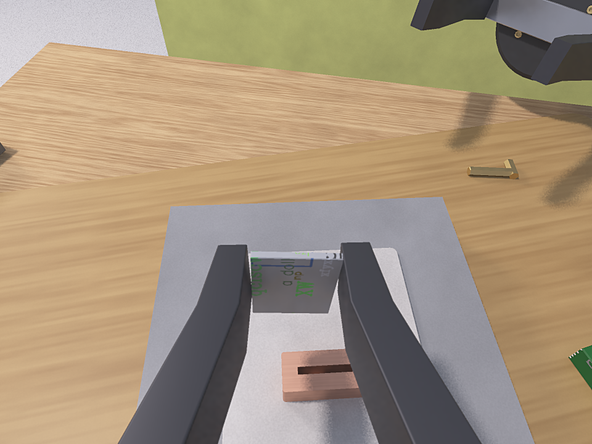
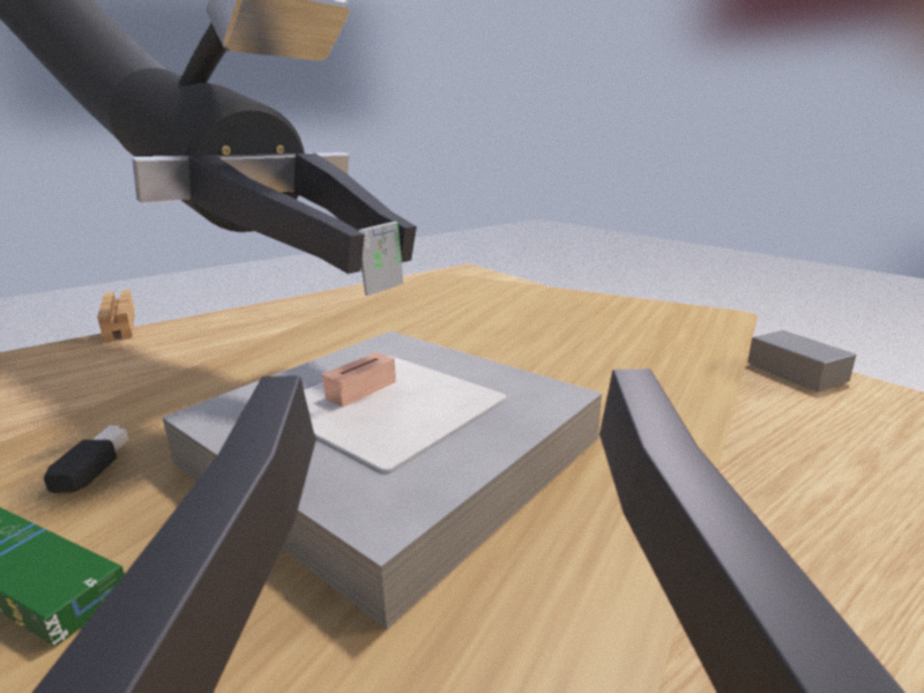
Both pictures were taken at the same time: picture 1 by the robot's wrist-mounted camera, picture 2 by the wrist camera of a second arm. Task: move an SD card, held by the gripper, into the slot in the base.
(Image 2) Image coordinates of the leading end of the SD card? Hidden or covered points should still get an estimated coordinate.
(384, 289)
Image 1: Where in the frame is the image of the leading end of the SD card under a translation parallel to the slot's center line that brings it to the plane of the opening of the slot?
(290, 353)
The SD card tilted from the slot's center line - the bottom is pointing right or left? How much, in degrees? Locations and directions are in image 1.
left, 2.7°
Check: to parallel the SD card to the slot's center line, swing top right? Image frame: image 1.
no
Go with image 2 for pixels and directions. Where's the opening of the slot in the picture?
(359, 366)
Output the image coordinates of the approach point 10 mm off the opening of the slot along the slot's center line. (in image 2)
(357, 348)
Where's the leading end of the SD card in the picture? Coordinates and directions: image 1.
(290, 310)
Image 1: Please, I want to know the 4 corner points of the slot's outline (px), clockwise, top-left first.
(297, 366), (361, 363), (362, 371), (297, 374)
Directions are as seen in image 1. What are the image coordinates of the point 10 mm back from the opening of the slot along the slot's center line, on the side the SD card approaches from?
(332, 360)
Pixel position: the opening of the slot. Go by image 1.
(329, 369)
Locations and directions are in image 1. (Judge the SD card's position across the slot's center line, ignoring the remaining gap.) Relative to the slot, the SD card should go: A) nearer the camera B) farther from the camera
A
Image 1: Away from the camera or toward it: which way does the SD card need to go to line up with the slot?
toward
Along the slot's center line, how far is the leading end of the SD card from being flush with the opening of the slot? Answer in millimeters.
38.5 mm
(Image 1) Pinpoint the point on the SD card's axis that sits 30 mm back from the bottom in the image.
(296, 259)
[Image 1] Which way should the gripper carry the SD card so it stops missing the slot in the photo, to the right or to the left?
It should carry it to the right.
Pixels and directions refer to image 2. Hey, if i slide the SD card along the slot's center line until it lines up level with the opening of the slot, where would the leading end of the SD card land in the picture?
(389, 360)
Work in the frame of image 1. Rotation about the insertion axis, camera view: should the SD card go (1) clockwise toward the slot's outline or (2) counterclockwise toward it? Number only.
2
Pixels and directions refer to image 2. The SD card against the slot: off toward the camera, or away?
away
